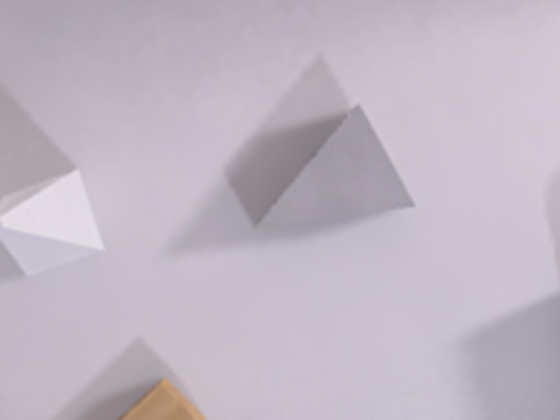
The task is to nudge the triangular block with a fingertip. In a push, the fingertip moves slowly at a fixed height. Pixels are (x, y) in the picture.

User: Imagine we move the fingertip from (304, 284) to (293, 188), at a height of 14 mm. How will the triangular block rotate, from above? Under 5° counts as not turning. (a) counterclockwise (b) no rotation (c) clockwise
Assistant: c
